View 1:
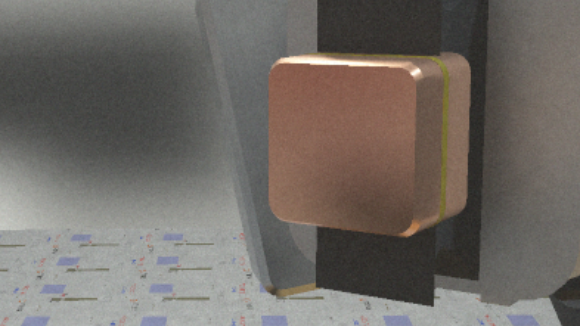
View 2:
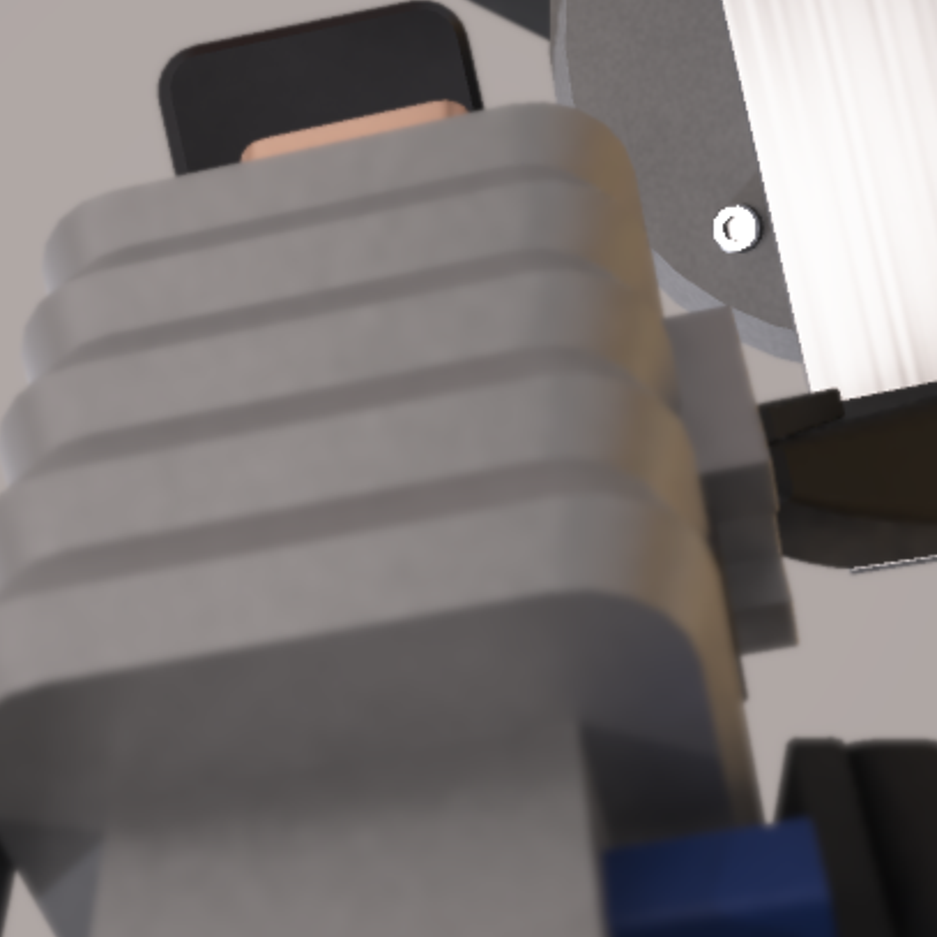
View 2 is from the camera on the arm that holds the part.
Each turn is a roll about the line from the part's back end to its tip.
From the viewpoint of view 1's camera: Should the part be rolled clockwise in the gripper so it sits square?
no

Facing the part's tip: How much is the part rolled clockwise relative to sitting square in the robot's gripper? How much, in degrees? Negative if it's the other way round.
14

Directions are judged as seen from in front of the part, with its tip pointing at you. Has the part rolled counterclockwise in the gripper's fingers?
no
